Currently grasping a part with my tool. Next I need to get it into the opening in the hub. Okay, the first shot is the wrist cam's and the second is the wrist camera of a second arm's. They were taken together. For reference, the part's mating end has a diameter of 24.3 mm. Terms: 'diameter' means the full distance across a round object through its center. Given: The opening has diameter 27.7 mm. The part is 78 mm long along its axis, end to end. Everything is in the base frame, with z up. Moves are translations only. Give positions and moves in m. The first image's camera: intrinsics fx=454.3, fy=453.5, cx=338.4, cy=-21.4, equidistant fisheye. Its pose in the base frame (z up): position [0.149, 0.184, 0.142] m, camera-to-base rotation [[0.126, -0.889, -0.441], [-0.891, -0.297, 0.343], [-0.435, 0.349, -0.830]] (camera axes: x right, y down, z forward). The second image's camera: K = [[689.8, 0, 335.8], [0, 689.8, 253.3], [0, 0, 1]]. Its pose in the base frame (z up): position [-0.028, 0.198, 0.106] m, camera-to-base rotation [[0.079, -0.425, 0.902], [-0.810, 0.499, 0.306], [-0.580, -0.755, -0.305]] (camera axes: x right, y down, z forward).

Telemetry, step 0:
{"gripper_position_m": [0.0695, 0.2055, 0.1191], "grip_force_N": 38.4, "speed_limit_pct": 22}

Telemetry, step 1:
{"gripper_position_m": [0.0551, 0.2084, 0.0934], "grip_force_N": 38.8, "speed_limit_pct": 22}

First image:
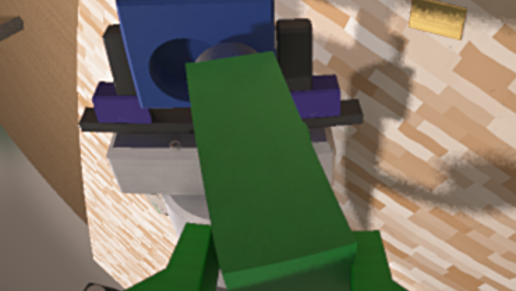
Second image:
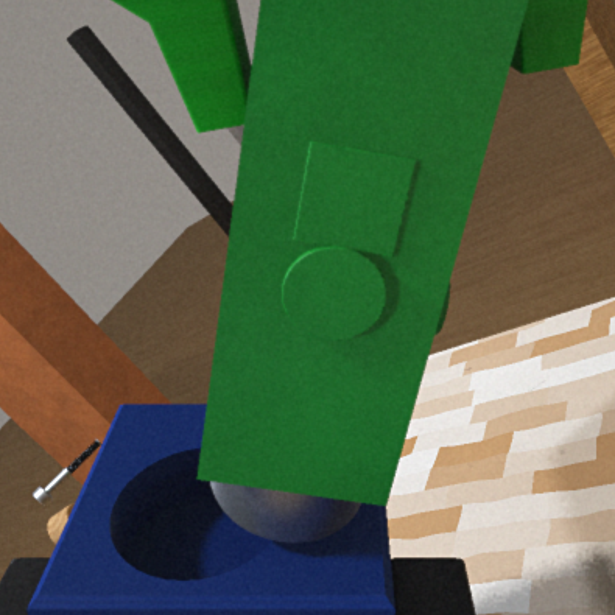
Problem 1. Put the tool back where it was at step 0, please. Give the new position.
[0.0695, 0.2055, 0.1191]
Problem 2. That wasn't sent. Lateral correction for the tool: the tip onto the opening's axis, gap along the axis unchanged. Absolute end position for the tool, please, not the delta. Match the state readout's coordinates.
[0.0523, 0.2194, 0.1012]
